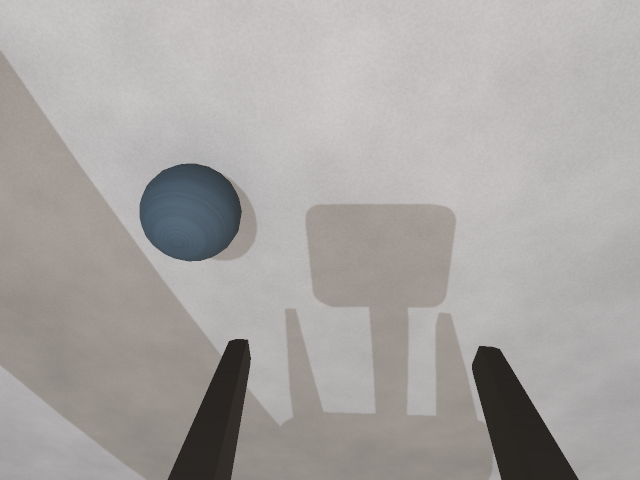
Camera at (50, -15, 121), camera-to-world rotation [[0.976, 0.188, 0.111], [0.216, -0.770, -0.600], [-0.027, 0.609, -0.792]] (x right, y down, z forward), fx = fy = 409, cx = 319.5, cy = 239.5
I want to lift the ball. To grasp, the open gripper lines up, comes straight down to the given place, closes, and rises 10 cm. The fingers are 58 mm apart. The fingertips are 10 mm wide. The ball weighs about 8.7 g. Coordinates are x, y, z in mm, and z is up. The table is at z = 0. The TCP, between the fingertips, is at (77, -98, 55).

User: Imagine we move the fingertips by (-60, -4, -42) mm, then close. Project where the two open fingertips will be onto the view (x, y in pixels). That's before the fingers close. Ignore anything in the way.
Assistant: (86, 222) and (263, 226)

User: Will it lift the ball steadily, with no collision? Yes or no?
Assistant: Yes
